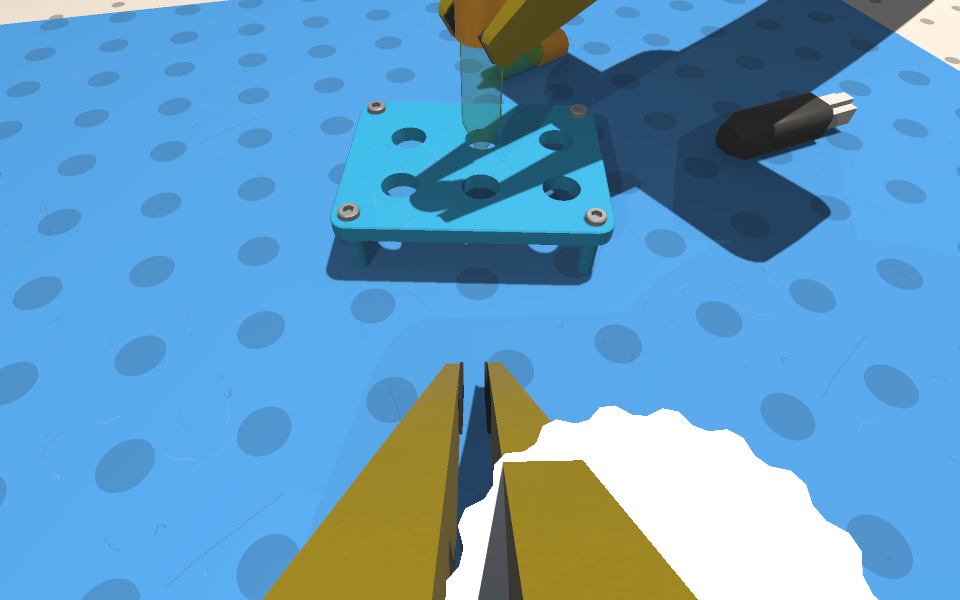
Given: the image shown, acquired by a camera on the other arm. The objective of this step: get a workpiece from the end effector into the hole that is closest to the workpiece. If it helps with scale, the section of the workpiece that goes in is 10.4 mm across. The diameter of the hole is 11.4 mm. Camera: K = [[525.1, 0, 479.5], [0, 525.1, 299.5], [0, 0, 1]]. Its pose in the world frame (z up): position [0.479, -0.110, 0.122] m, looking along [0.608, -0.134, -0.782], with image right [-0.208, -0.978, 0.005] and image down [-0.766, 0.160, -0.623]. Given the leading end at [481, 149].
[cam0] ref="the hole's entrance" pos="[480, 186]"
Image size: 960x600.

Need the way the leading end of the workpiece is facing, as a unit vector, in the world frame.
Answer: [0.00, 0.00, -1.00]
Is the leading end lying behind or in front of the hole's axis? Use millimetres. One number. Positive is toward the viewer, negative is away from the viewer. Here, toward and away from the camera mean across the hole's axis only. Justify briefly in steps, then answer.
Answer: Leading end at [481, 149], hole at [480, 186]
Gap along the axis ≈ 12.9 mm
Pushed straight in, it lands at [480, 186]
Its miss has a component of 0.1 px away from the viewer
Scale that way ≈ 2.17 px/mm
Offset = 0.1 / 2.17 = 0.0 mm
Answer: 0.0
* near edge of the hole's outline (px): [480, 199]
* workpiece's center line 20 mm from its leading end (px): [481, 81]
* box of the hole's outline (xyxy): [461, 174, 499, 199]
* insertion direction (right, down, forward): [-0.01, 0.62, 0.78]
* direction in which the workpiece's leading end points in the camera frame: [0.00, 0.63, 0.78]
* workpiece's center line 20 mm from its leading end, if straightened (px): [481, 81]
